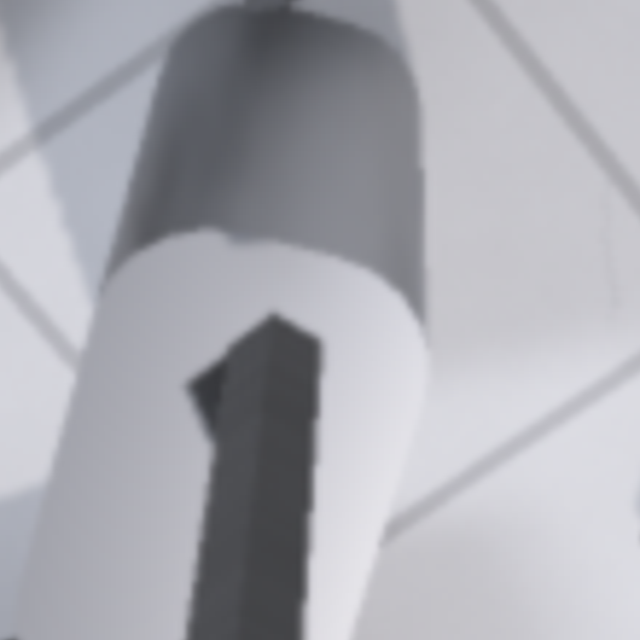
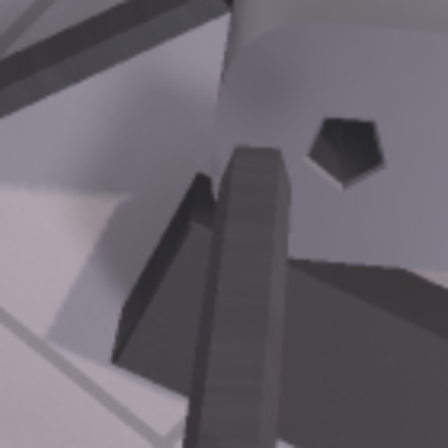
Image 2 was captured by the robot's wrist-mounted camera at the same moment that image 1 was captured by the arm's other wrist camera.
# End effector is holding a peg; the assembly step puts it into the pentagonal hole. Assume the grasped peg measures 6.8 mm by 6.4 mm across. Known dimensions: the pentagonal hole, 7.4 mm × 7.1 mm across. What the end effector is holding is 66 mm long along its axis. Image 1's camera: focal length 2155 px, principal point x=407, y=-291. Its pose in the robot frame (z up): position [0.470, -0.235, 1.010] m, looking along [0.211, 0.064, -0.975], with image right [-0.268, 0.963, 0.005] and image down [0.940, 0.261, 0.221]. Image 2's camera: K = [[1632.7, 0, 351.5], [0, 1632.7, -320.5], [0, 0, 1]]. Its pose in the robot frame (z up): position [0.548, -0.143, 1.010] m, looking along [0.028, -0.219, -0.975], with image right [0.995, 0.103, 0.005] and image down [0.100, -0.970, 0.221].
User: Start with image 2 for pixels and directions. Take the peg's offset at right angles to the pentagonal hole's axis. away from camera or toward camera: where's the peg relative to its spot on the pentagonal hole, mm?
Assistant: toward camera, 1.6 mm
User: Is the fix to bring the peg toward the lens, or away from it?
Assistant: Away from the lens, 1.6 mm.
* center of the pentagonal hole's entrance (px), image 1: x=239, y=398
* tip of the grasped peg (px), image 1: x=277, y=357
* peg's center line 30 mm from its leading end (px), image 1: x=249, y=626
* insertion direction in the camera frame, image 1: [-0.01, -0.22, 0.98]
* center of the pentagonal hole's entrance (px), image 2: x=346, y=151
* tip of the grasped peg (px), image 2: x=256, y=174
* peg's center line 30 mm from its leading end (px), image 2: x=235, y=379
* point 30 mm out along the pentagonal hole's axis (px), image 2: x=346, y=337
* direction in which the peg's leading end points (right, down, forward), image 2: [-0.01, -0.22, 0.98]
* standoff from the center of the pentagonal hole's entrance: 8.1 mm
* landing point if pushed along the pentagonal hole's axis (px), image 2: x=260, y=132
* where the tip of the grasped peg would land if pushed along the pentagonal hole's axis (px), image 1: x=282, y=301
